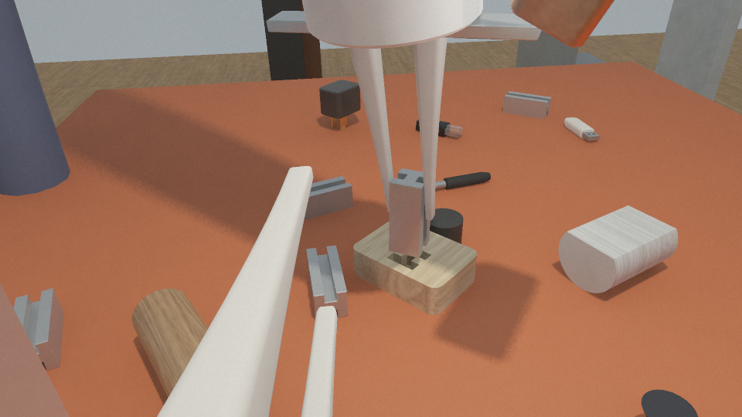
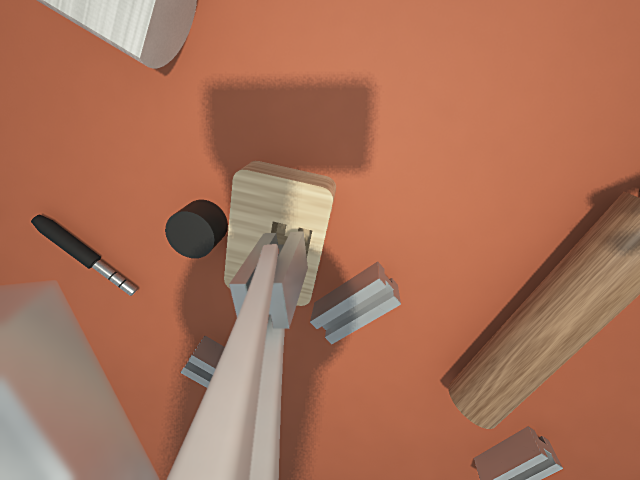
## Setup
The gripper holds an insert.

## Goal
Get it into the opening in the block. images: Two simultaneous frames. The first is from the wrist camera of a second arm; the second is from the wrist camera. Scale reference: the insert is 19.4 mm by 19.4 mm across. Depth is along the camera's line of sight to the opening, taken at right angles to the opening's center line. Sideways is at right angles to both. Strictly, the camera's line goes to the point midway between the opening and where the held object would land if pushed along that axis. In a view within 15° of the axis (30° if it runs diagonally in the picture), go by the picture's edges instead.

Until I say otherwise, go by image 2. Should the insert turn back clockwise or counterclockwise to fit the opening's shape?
clockwise
